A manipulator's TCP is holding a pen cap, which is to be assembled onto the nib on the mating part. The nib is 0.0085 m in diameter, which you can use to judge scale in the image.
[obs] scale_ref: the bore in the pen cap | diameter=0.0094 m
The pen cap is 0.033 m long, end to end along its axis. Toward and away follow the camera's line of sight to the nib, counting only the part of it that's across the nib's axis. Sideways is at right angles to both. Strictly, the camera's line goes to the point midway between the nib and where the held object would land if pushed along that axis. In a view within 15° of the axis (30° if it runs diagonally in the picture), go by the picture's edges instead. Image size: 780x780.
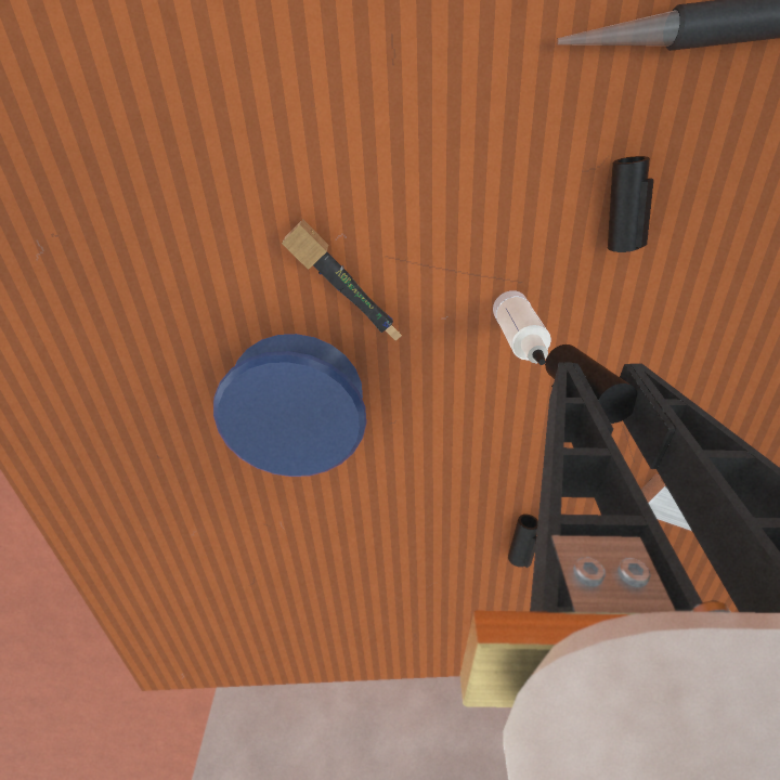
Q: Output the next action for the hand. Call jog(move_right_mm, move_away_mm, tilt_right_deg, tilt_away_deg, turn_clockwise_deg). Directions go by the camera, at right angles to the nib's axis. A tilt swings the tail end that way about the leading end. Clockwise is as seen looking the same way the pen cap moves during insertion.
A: jog(-5.9, 1.9, -11, 2, 0)
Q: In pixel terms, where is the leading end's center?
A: (562, 361)
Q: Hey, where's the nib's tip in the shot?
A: (542, 362)
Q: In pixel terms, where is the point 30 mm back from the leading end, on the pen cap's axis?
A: (610, 398)
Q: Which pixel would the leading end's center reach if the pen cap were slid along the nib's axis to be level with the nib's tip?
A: (554, 349)
